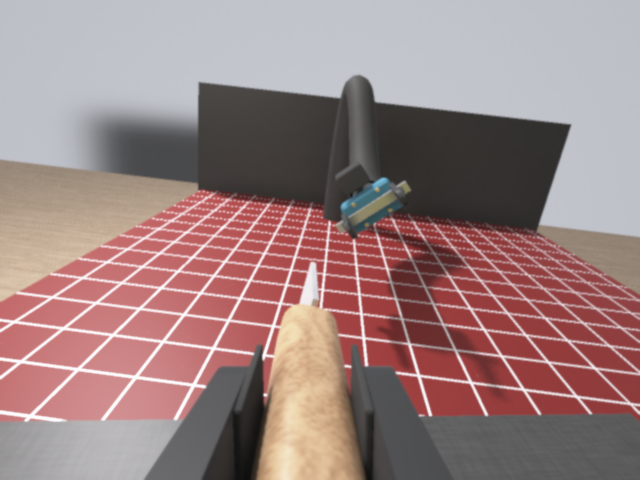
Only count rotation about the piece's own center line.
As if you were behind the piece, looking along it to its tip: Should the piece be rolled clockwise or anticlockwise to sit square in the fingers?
Anticlockwise
